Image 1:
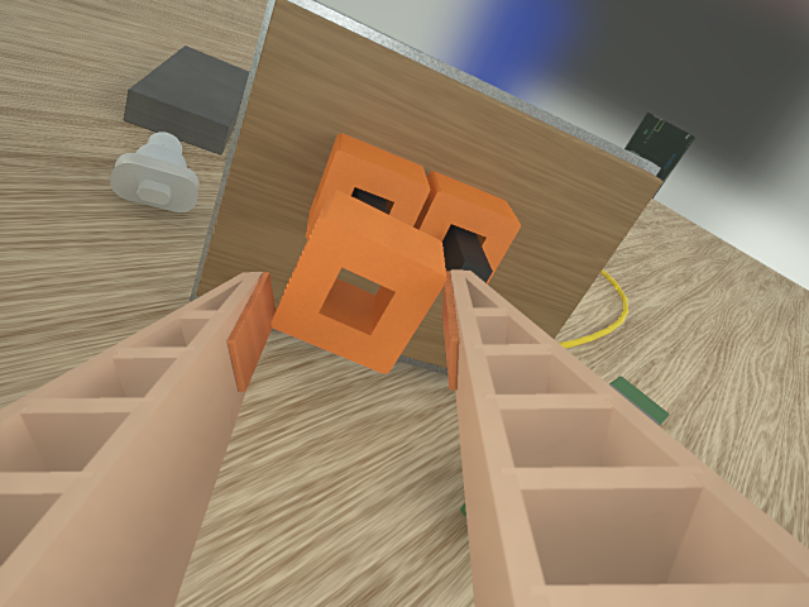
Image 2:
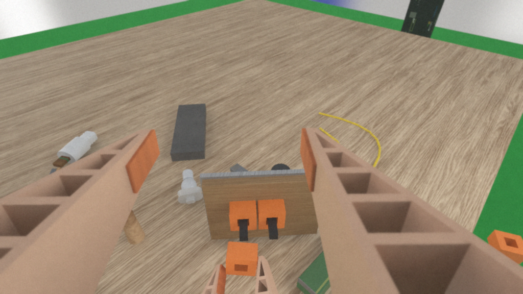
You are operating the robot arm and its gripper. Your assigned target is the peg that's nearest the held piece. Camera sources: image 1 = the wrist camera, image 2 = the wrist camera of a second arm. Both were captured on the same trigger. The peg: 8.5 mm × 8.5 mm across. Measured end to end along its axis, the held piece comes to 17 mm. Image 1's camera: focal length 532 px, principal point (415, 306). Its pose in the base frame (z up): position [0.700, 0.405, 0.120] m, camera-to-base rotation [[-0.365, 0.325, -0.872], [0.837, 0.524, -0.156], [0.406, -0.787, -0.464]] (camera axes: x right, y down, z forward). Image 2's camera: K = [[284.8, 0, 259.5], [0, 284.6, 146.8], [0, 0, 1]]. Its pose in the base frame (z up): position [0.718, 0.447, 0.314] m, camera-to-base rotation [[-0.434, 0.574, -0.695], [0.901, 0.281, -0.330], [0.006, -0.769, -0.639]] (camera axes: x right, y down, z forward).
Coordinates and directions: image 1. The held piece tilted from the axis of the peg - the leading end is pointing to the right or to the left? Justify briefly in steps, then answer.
Leading end at (363, 265)
10 mm back along its center line: (359, 285)
If it were straight, that would be at (364, 287)
The difference has a component of 4.3 px to the left
At about 4.63 px/mm, that's 4.3 / 4.63 = 0.9 mm
Its tail end leans asin(0.9 / 10) = 5° that way, so its leading end points to the right
Answer: right
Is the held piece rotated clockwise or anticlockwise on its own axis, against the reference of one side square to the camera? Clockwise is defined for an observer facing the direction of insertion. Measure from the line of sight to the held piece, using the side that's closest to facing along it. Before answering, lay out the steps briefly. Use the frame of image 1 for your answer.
Across its leading end, its midline runs from (307, 239) to (416, 289)
Square to the camera, that would run from (303, 253) to (421, 276)
So it's rolled about 16° clockwise
Answer: clockwise
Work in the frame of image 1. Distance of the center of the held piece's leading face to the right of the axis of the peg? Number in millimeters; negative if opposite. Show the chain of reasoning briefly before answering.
Leading end at (363, 265), peg at (368, 243)
Gap along the axis ≈ 12.2 mm
Pushed straight on, it lands at (362, 242)
Its miss has a component of 5.7 px to the left
Scale that way ≈ 3.98 px/mm
Offset = 5.7 / 3.98 = 1.4 mm
Answer: -1.4
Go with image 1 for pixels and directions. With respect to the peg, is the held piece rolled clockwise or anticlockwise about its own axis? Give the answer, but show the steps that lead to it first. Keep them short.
Across its leading end, its midline runs from (307, 239) to (416, 289)
Matched to the peg, that would run from (306, 242) to (417, 286)
So it's rolled about 4° clockwise
Answer: clockwise
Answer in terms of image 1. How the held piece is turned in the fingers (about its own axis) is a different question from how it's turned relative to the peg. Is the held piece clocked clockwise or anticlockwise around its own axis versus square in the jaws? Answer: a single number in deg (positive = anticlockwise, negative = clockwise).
-28
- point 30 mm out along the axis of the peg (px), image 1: (371, 307)
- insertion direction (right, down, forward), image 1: [-0.10, -0.54, 0.84]
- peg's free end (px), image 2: (243, 238)
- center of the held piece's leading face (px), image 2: (242, 250)
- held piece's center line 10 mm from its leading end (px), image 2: (241, 260)
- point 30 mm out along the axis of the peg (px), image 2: (244, 268)
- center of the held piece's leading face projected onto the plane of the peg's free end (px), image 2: (242, 239)
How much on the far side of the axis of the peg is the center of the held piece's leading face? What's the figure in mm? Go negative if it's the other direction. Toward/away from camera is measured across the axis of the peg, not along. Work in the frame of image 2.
+0.3
